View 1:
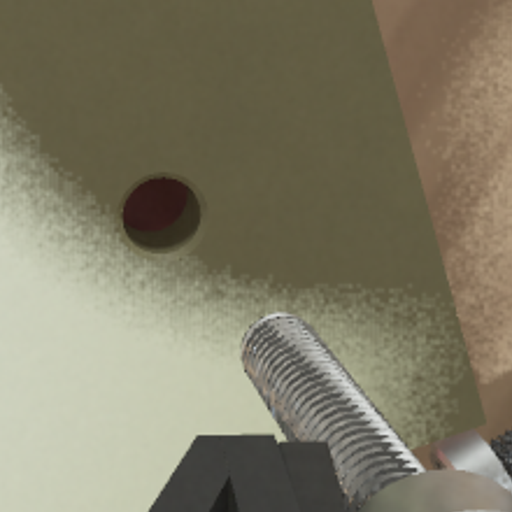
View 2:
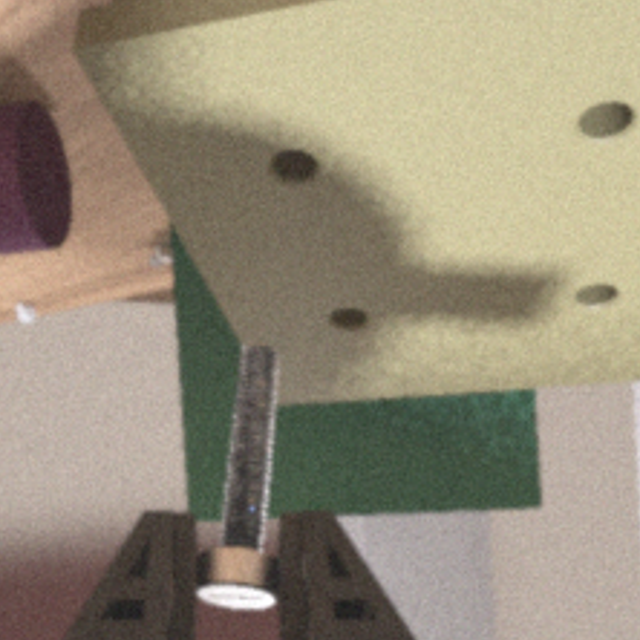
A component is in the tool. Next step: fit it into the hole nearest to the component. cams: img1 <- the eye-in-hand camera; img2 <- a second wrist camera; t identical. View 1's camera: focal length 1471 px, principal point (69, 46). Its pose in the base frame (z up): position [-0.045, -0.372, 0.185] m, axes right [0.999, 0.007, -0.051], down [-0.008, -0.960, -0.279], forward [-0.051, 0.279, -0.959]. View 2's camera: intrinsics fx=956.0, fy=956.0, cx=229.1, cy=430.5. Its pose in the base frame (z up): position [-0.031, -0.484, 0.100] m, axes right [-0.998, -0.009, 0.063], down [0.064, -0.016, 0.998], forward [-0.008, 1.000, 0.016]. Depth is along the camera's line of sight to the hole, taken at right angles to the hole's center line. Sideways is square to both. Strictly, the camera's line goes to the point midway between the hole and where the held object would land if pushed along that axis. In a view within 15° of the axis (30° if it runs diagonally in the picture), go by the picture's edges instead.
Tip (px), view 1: (278, 349)
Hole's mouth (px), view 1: (162, 217)
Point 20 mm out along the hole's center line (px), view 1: (208, 300)
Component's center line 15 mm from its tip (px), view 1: (352, 454)
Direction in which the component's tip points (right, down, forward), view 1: [-0.12, -0.16, 0.98]
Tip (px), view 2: (260, 352)
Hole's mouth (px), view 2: (293, 168)
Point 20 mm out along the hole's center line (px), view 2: (285, 291)
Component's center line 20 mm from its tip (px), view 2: (245, 503)
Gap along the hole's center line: 29.3 mm
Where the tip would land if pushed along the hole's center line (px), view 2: (275, 167)
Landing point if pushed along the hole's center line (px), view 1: (194, 216)

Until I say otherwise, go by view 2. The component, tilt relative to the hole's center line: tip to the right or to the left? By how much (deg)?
1° right

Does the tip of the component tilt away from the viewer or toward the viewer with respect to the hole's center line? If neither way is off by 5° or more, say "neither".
neither
